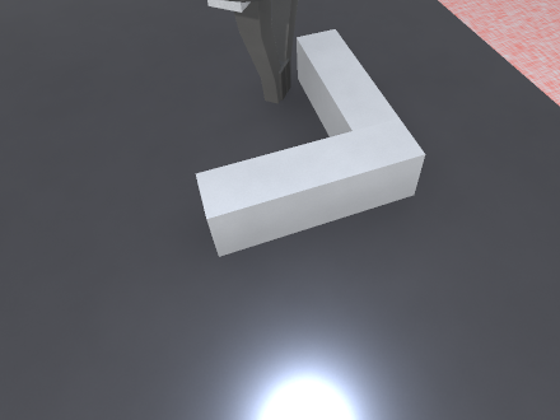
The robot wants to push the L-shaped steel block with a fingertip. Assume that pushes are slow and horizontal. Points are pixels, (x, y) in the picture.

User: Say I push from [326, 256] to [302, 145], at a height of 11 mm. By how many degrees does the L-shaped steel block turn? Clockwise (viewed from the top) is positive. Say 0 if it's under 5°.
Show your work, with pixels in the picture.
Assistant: In the picture, it goes mostly up.
The center of mass is at [326, 140]. Projected to the push's height, it's at [326, 148].
The push's line passes left of the center of mass.
Pushing up, left of the center of mass, turns it clockwise.
Answer: 16
